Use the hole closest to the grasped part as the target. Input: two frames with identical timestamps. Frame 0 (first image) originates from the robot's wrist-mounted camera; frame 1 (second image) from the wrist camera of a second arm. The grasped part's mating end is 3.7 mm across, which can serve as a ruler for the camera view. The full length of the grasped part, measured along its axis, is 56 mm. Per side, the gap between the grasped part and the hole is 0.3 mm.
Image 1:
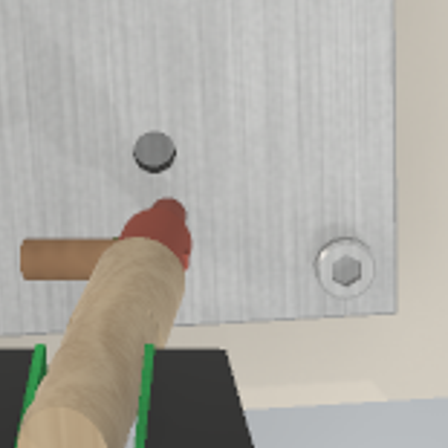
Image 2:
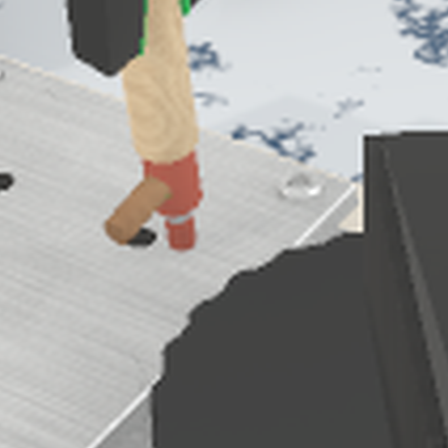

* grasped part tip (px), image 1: (168, 214)
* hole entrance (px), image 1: (154, 152)
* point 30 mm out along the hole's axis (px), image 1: (166, 226)
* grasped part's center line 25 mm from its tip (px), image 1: (129, 305)
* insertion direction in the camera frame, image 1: [-0.09, -0.34, 0.94]
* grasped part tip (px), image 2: (182, 241)
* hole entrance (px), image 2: (140, 238)
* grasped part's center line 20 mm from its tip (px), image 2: (164, 131)
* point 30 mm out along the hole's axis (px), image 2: (122, 41)
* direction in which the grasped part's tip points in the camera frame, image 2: [0.09, 0.80, 0.59]
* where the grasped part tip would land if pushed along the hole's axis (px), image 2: (183, 248)
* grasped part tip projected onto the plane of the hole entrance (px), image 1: (167, 212)
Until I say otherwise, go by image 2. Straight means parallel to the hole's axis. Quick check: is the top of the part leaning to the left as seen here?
Yes.
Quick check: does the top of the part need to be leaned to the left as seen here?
No.
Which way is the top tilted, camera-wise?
Toward the camera.
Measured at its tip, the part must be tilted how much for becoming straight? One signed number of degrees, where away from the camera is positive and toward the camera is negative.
-11°
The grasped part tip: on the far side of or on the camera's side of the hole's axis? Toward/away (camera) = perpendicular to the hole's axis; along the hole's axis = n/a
camera's side
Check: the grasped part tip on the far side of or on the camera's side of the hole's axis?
camera's side
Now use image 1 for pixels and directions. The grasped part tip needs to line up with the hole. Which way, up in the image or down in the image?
up
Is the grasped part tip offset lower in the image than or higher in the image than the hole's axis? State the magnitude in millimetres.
6.0 mm lower
